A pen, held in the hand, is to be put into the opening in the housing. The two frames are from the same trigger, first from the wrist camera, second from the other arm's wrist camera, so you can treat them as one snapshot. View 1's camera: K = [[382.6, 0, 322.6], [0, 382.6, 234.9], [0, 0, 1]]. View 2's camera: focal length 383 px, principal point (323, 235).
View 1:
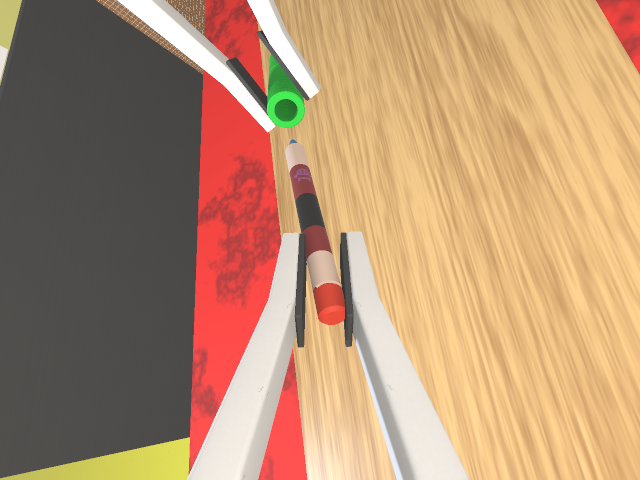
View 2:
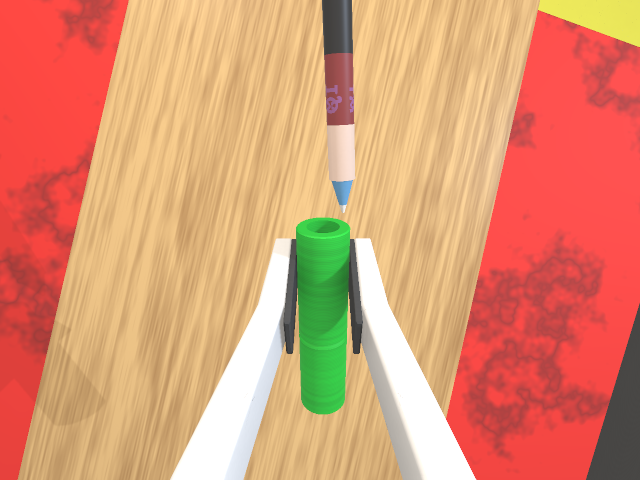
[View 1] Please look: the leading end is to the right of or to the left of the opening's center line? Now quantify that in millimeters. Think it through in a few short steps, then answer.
Leading end at (292, 138), opening at (286, 110)
Gap along the axis ≈ 0.2 mm
Pushed straight in, it lands at (291, 138)
Its miss has a component of 4.4 px to the right
Scale that way ≈ 2.35 px/mm
Offset = 4.4 / 2.35 = 1.9 mm
Answer: Right, 1.9 mm
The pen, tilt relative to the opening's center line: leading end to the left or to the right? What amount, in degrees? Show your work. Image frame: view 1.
Leading end at (292, 138)
50 mm back along its center line: (308, 210)
If it were straight, that would be at (296, 207)
The difference has a component of 12.4 px to the right
At about 2.93 px/mm, that's 12.4 / 2.93 = 4.2 mm
Its rear end leans asin(4.2 / 50) = 5° that way, so its leading end points to the left
Answer: Left, 5 degrees
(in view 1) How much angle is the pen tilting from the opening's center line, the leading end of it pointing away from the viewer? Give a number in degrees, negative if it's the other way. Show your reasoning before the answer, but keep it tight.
If it were straight, the pen would be seen about 27° from end-on
It's seen about 29° from end-on
Its rear end leans 29 - 27 = 2° away from the viewer, so its leading end points toward the viewer
Answer: -2
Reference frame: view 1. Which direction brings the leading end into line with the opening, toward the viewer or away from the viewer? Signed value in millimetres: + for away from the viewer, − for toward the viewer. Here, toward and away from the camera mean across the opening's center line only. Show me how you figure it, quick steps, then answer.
View 1: leading end at (292, 138), opening at (286, 110)
View 2: leading end at (343, 212), opening at (323, 226)
Let g be the gap along the axis, d the offset away from view 1's camera, and s the offset to the right in view 1
s ≈ 1.9 mm
In view 1 it looks 11.8 mm out along the axis: 0.39 g + 0.92 d - 0.01 s = 11.8
In view 2 it looks 4.4 mm out along the axis: 0.93 g + 0.3 d + 0.23 s = 4.4
Solving: g = 0.1 mm, d = 12.8 mm
Answer: -12.8
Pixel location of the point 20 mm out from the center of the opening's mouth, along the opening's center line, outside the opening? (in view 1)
(286, 132)
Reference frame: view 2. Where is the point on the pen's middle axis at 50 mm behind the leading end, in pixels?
(338, 36)
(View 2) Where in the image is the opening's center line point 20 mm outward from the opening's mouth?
(323, 157)
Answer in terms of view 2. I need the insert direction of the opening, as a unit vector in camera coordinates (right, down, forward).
[0.00, 0.92, 0.40]
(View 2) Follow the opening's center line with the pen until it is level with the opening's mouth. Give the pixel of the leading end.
(343, 213)
